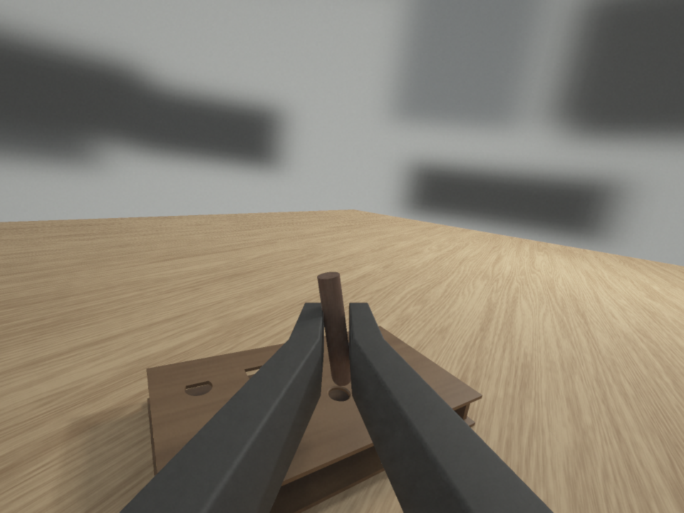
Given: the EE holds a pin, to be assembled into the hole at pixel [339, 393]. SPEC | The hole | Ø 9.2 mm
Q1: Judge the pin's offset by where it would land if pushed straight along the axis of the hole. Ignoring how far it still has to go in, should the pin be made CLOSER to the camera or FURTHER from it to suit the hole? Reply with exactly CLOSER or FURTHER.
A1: FURTHER

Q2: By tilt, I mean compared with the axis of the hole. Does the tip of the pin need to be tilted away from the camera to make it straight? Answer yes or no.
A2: no

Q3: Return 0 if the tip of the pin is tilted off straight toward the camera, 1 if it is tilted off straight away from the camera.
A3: 1

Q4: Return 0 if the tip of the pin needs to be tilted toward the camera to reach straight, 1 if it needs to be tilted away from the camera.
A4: 0

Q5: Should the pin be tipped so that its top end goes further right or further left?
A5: right

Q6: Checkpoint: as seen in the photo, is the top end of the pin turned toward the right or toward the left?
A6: left
